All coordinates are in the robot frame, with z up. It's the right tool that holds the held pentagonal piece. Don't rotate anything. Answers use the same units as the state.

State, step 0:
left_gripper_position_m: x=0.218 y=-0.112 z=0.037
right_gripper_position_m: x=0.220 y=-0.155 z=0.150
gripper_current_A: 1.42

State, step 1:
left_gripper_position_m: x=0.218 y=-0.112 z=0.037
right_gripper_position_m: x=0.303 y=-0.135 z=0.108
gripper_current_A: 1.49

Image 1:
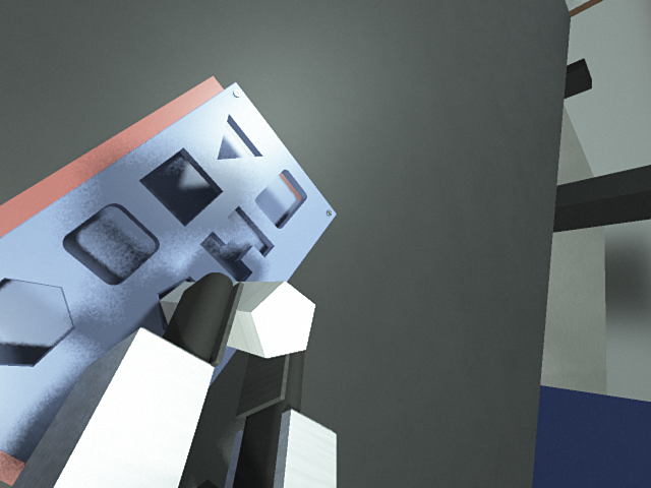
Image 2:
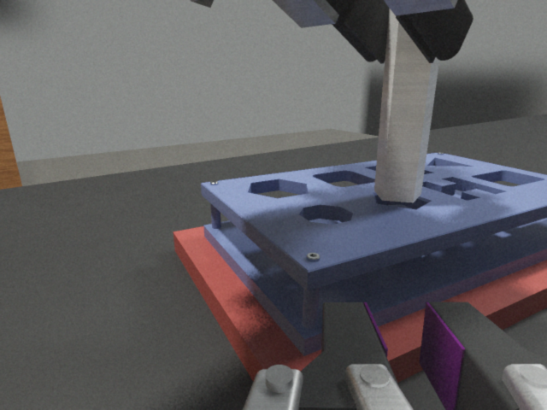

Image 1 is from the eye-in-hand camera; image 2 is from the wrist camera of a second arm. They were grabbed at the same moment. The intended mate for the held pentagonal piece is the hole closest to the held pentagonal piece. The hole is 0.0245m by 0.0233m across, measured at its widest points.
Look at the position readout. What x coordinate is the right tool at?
0.303 m
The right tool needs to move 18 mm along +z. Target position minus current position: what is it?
x=0.000 y=0.000 z=0.018
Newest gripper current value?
1.49 A
